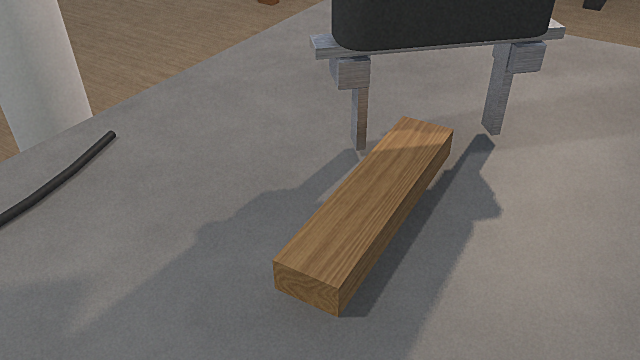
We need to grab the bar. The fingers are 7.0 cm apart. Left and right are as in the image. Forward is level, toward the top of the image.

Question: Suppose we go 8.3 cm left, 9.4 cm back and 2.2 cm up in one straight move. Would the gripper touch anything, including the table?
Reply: Yes
